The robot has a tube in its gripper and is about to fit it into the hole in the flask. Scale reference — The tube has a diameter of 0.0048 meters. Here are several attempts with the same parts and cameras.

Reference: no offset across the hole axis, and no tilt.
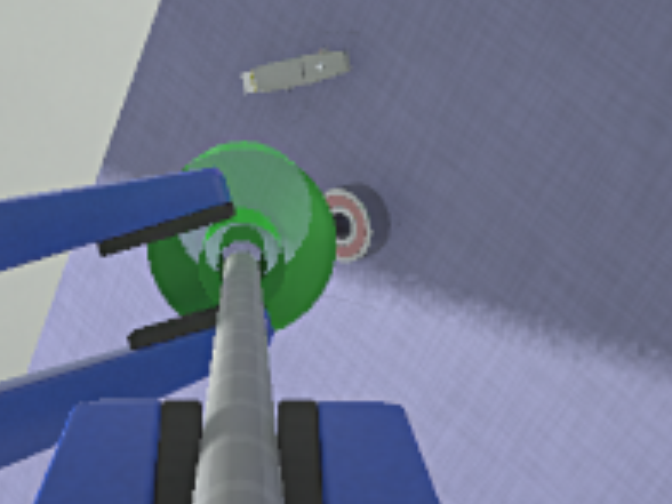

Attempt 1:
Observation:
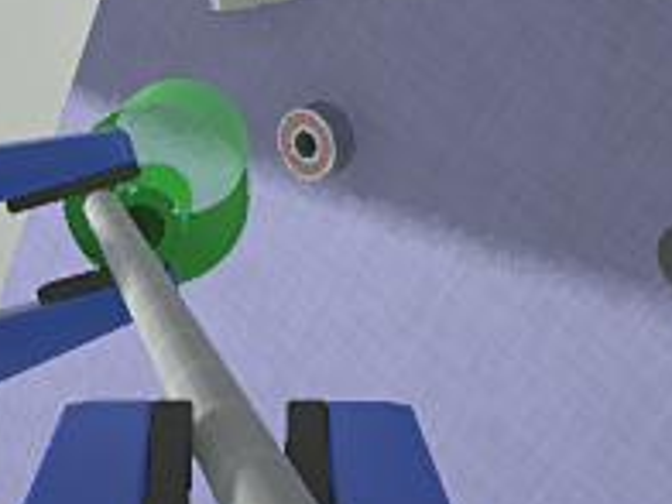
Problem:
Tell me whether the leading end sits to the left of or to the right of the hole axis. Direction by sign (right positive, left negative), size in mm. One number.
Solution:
-4.2
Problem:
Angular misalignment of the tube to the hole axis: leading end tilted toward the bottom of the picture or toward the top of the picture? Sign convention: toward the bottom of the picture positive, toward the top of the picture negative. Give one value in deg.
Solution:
-1
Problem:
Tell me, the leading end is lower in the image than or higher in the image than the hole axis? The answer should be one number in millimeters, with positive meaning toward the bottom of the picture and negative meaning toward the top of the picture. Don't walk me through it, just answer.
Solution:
-4.5

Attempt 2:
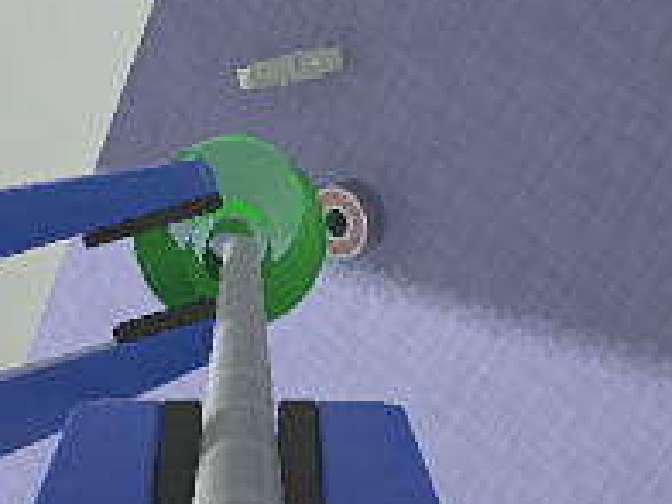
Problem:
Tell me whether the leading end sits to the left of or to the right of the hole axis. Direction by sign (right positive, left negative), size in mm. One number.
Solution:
1.8
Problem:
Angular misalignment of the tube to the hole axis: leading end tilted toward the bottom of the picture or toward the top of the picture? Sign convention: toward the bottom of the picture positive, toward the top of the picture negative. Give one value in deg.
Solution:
-1
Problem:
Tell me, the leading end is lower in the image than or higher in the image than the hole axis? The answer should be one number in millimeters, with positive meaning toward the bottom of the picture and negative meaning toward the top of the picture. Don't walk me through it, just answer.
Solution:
-0.8

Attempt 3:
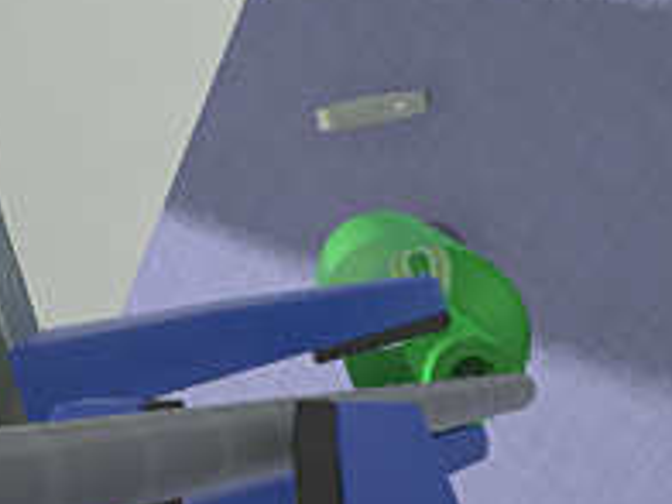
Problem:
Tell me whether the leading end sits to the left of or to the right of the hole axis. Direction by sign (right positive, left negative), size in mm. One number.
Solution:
4.7
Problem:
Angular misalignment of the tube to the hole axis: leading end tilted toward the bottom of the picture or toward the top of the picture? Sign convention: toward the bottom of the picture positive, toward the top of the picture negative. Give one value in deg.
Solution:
9
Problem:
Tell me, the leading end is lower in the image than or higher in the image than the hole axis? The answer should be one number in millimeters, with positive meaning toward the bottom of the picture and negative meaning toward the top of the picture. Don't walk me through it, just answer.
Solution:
-0.2
